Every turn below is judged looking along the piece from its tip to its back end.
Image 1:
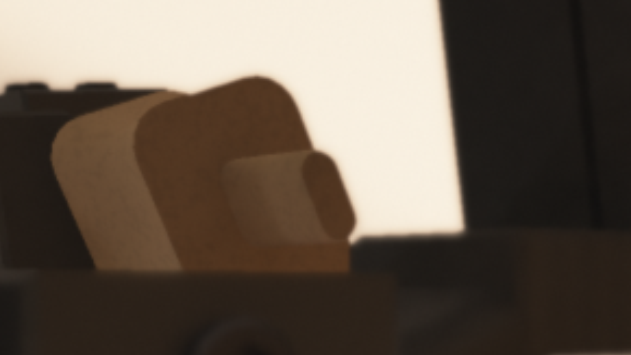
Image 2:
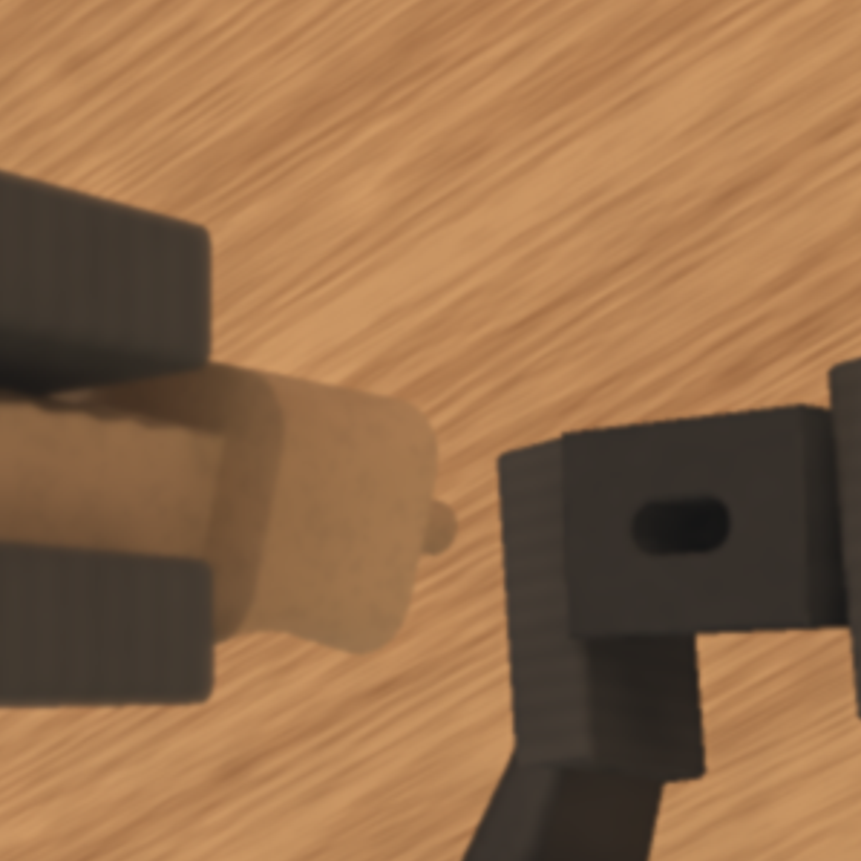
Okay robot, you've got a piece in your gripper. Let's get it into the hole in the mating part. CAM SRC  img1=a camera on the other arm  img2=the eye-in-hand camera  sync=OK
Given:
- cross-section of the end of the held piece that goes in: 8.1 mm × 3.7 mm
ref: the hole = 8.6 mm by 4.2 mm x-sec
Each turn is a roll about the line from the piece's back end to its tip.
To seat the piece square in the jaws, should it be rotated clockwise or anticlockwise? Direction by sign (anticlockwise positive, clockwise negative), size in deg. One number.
-16
